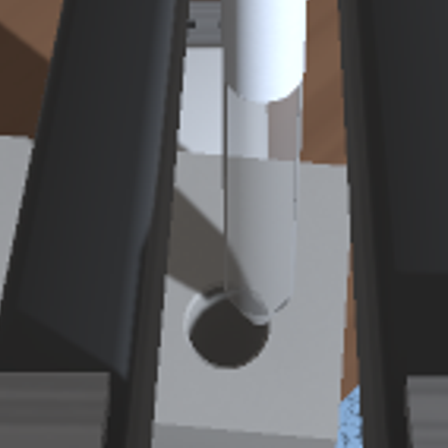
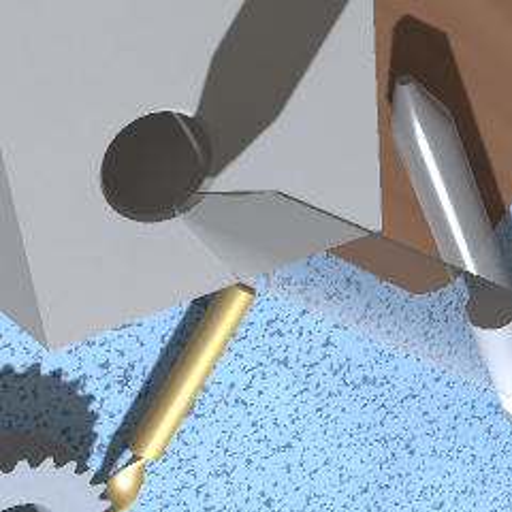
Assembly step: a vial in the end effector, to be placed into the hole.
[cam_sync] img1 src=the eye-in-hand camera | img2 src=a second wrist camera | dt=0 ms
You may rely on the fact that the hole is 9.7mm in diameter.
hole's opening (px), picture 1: (226, 324)
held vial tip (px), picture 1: (259, 317)
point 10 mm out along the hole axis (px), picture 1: (227, 303)
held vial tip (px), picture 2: (183, 204)
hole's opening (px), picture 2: (162, 166)
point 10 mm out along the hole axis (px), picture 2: (241, 228)
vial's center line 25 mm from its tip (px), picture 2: (444, 315)
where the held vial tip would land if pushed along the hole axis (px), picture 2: (179, 201)
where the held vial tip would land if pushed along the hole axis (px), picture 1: (258, 318)
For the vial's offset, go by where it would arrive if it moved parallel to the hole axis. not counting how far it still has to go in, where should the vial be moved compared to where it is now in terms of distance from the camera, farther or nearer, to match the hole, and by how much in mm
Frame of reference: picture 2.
nearer, 3.8 mm
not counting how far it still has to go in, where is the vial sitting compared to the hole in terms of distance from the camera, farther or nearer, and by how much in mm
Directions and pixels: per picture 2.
farther, 3.8 mm
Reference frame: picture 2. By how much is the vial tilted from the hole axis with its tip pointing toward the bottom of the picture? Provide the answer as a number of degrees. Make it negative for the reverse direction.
14
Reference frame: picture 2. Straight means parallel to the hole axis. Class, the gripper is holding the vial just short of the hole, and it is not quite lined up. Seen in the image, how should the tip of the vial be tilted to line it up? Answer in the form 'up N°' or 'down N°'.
up 14°
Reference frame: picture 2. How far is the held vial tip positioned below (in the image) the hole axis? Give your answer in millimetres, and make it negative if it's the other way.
1.4
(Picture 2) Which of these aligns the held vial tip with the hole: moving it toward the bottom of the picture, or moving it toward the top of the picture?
up
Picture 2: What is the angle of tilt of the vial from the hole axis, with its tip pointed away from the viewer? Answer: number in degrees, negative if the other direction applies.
-8
